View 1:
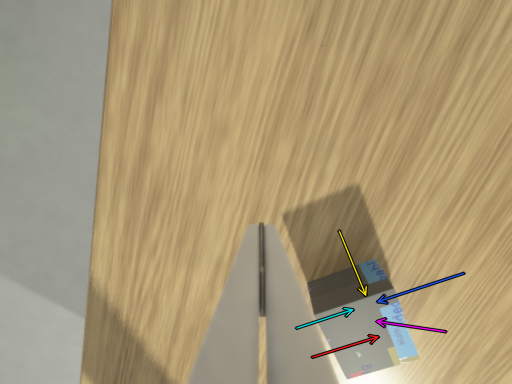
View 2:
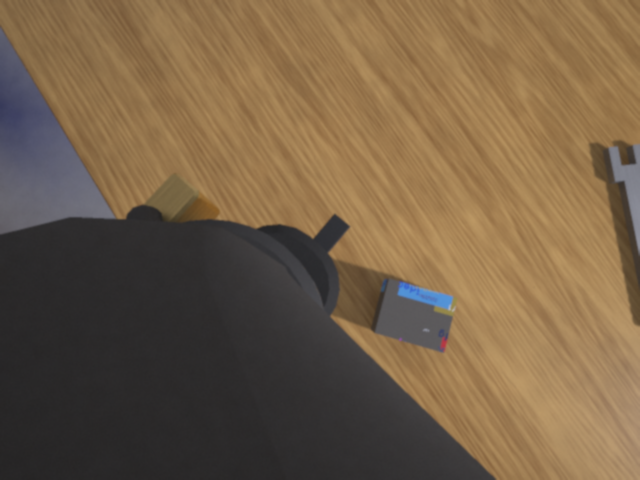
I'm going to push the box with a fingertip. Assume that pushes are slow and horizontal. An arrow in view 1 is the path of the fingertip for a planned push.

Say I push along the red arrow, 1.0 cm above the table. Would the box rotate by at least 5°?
Yes
